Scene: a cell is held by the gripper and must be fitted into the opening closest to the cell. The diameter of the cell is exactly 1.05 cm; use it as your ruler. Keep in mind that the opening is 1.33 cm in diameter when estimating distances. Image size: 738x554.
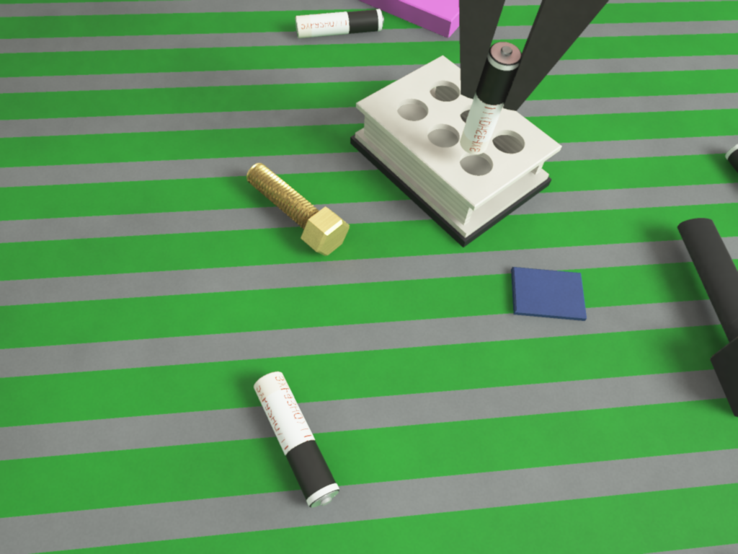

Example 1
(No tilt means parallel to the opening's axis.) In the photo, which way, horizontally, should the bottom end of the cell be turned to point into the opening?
Right
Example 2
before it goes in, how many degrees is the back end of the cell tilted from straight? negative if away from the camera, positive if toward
+3.8°
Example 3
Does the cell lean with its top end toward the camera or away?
toward
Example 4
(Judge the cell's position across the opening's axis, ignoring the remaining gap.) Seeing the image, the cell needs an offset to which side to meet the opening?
The right
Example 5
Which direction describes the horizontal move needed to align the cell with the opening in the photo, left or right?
Right
